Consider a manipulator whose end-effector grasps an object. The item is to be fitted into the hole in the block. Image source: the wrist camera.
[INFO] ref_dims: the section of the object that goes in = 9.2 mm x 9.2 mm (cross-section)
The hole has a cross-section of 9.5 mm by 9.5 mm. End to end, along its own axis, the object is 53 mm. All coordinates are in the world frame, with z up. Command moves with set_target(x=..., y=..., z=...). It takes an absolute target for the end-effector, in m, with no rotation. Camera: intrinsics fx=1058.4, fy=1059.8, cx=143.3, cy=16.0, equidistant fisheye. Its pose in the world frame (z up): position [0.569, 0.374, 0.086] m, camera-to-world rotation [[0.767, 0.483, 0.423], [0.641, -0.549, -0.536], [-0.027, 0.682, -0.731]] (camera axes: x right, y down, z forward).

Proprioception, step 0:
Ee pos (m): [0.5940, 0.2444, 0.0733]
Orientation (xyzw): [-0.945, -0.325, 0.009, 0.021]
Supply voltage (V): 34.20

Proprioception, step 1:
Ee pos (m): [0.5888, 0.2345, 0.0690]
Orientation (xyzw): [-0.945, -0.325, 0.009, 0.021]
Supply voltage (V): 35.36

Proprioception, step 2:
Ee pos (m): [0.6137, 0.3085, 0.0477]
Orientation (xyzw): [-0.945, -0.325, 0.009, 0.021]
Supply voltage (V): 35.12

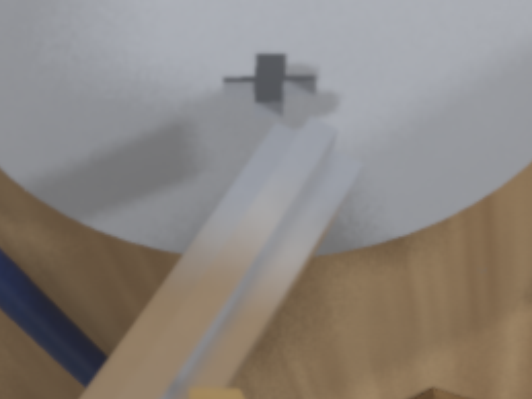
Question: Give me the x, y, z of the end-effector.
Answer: [0.6137, 0.3085, 0.0477]

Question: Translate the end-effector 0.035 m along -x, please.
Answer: set_target(x=0.5787, y=0.3085, z=0.0477)
